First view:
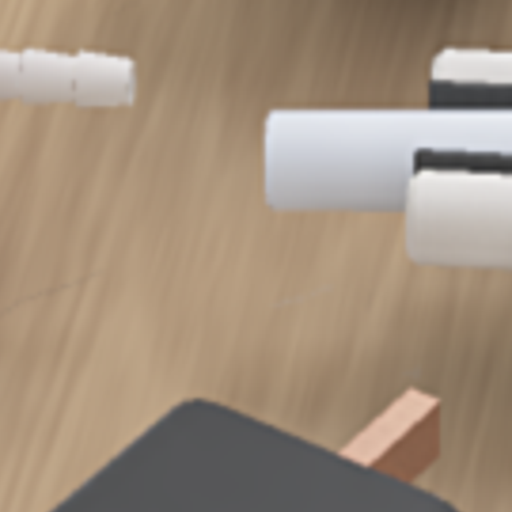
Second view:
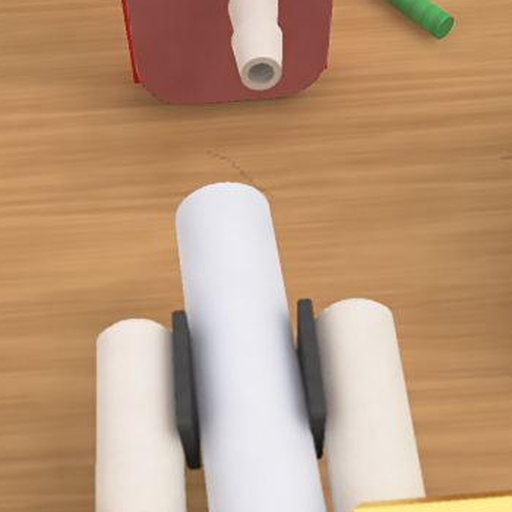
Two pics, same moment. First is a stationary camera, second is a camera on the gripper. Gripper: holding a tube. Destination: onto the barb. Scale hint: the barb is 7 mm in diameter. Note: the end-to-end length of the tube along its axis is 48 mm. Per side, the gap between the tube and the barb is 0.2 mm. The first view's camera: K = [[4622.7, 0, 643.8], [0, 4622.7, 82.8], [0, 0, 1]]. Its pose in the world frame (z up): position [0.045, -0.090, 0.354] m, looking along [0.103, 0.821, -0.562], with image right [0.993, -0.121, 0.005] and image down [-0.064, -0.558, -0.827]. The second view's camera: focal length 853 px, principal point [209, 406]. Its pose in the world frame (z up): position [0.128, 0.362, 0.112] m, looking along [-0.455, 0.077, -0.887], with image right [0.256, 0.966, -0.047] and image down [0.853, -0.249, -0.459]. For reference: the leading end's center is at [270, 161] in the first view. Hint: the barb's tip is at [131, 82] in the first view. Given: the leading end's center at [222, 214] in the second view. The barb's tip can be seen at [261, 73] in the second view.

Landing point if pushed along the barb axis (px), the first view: [125, 153]
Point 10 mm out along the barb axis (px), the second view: [267, 129]
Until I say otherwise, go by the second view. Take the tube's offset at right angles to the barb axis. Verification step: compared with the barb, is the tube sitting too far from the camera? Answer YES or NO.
YES
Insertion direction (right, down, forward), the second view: [-0.06, -0.89, 0.46]
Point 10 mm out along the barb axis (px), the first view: [211, 86]
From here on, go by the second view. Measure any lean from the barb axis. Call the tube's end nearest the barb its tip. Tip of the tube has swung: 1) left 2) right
1
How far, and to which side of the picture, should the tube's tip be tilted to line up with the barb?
3.2° to the right
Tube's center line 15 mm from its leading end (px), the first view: [391, 161]
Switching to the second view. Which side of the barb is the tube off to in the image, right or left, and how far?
Left, 6.9 mm
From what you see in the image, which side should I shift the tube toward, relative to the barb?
The right
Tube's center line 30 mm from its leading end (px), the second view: [253, 417]
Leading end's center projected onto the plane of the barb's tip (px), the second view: [214, 113]
